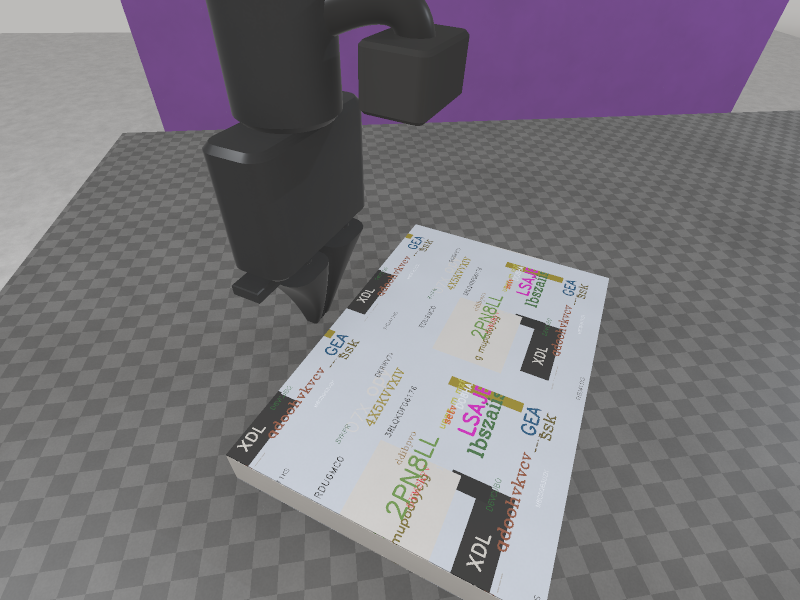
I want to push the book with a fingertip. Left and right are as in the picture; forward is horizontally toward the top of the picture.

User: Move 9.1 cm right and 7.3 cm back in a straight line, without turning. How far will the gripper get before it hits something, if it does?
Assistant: About 1.2 cm
